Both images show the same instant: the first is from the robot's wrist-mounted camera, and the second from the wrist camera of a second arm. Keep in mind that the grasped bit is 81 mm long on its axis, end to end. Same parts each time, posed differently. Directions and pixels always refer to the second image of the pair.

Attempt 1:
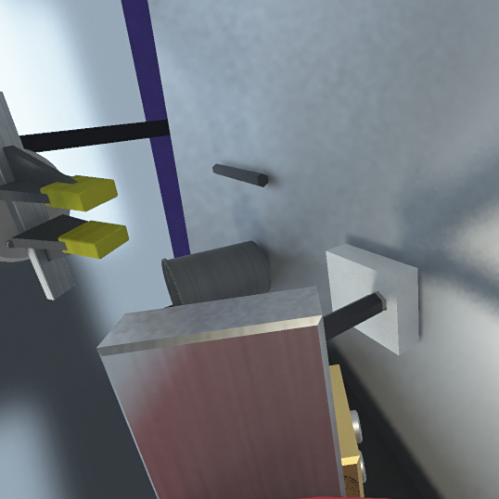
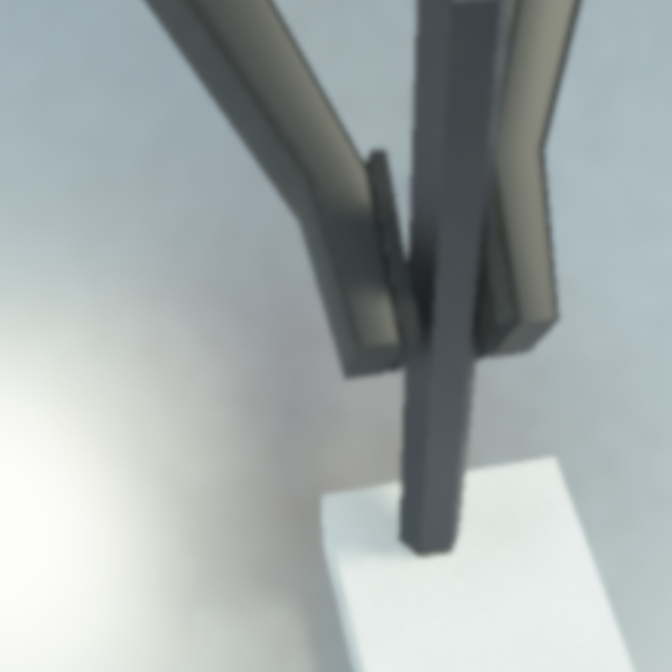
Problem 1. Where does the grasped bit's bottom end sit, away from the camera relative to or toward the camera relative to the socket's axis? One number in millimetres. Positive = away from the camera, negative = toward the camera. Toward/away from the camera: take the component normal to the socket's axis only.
-0.1
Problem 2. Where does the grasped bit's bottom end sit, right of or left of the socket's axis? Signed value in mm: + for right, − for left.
0.0

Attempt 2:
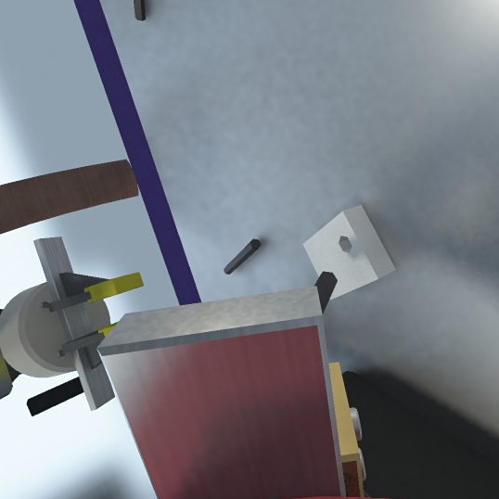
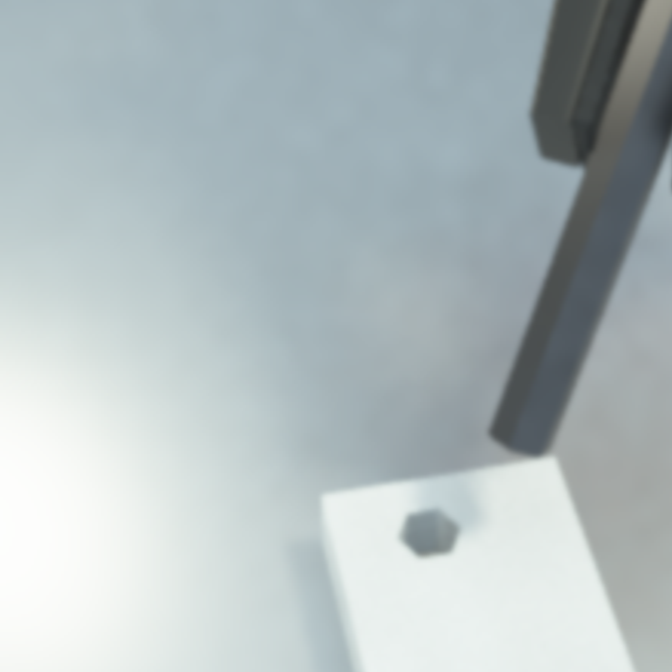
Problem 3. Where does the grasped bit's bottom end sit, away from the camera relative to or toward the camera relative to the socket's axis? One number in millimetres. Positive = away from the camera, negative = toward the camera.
3.1
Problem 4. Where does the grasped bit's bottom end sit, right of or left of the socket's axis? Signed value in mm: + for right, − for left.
10.3
